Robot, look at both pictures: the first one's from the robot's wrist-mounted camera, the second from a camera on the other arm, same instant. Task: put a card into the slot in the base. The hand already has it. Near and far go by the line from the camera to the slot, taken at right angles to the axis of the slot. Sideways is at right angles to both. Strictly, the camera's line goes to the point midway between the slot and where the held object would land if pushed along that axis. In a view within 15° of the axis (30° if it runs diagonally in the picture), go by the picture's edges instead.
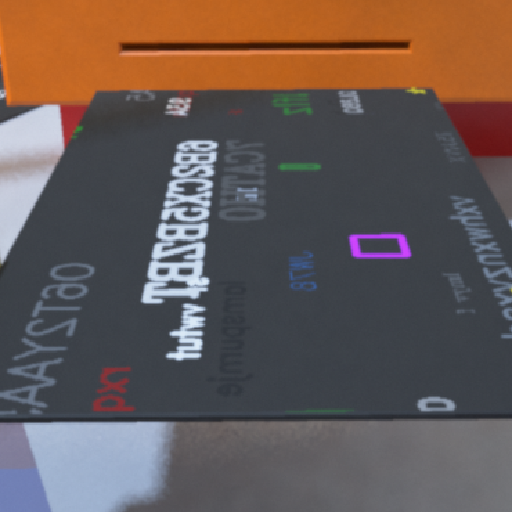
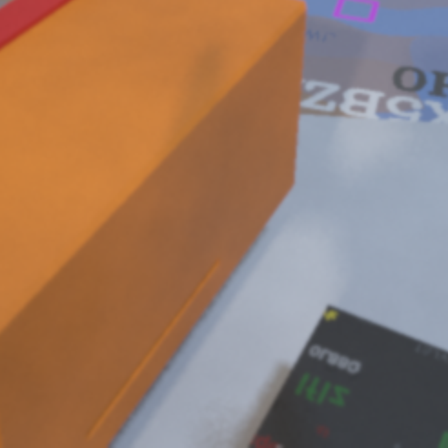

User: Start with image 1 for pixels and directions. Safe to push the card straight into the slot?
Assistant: Yes. It's lined up and straight, so guide it straight in.
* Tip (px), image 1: [264, 91]
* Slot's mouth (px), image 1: [265, 47]
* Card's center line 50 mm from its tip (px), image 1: [265, 222]
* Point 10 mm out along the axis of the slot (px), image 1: [265, 61]
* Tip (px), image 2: [278, 392]
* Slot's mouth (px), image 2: [160, 339]
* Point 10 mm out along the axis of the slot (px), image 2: [199, 357]
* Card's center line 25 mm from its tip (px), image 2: [393, 443]
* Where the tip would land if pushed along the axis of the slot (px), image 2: [159, 340]
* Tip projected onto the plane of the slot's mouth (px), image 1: [264, 46]
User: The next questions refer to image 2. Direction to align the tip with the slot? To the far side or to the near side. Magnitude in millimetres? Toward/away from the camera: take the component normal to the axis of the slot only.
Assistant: Far side, 0.2 mm
